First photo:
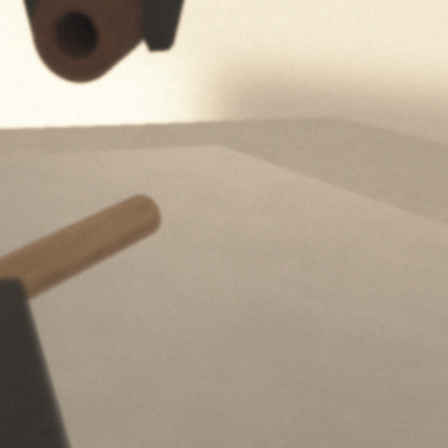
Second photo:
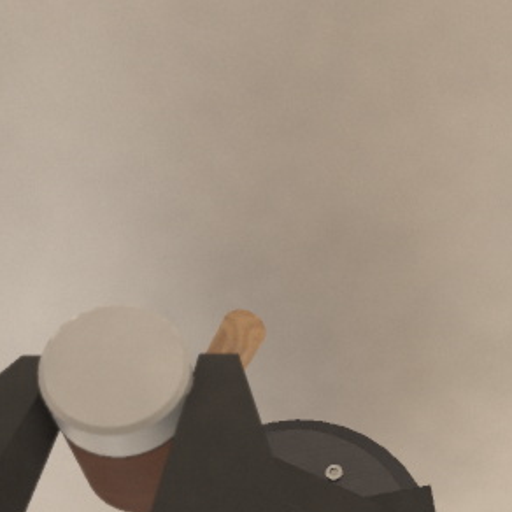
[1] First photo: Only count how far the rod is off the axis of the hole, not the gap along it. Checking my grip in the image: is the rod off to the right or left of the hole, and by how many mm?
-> Right, 13 mm
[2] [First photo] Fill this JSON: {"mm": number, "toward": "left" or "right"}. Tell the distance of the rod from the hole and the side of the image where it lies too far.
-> {"mm": 13, "toward": "right"}
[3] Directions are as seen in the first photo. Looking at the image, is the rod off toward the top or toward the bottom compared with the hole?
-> It's off toward the bottom of the image.
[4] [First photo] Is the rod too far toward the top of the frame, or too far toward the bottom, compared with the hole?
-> Too far toward the bottom
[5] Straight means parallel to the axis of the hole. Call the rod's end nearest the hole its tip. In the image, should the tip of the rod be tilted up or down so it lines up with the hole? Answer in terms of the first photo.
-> up
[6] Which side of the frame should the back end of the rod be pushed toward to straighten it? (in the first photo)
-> Right
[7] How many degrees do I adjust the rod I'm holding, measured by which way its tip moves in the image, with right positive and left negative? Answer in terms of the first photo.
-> -19.7°
